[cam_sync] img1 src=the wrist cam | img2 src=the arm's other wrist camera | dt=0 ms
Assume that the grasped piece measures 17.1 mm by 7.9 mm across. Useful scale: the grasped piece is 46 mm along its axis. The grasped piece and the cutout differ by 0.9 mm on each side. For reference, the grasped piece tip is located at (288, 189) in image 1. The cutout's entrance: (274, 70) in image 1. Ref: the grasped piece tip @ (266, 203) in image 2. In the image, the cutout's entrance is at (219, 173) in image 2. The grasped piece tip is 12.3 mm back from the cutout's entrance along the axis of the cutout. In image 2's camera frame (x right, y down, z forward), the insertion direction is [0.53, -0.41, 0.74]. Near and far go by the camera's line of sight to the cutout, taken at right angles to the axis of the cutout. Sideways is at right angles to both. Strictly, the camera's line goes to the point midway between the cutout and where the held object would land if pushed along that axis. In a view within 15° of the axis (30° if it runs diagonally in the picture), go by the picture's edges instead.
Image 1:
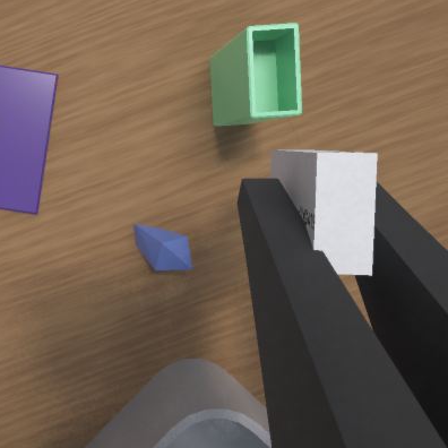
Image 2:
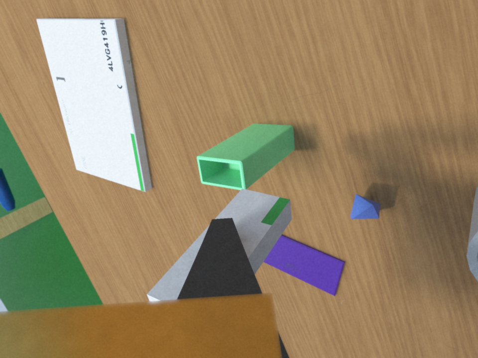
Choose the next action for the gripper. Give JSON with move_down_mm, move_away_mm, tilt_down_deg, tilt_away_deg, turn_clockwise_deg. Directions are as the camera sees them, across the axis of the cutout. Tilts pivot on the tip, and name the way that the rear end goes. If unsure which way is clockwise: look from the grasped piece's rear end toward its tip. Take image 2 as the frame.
{"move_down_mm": -18.5, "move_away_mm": 19.7, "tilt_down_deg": -7, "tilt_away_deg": -5, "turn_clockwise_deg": -4}
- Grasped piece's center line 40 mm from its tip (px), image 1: (333, 209)
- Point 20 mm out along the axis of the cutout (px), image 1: (305, 57)
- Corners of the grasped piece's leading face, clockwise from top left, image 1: (271, 149), (309, 149), (306, 229), (268, 228)
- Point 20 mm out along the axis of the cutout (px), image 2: (186, 196)
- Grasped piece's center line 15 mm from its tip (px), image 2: (243, 233)
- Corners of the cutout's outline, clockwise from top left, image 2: (198, 159), (239, 164), (242, 188), (202, 181)
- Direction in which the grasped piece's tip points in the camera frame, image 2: [0.51, -0.54, 0.67]
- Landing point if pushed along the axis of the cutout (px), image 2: (283, 187)
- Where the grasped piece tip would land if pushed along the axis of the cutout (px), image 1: (271, 186)
